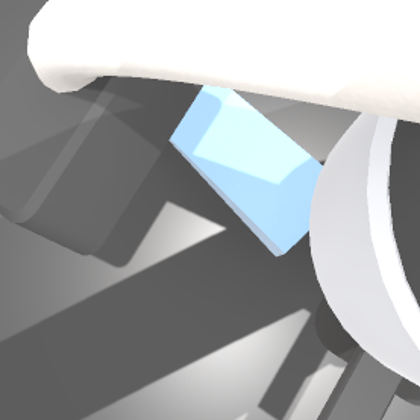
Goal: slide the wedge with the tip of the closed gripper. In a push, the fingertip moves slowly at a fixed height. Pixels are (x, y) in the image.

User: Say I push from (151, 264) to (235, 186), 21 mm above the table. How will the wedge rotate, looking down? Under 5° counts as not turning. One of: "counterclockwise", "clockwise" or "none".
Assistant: none
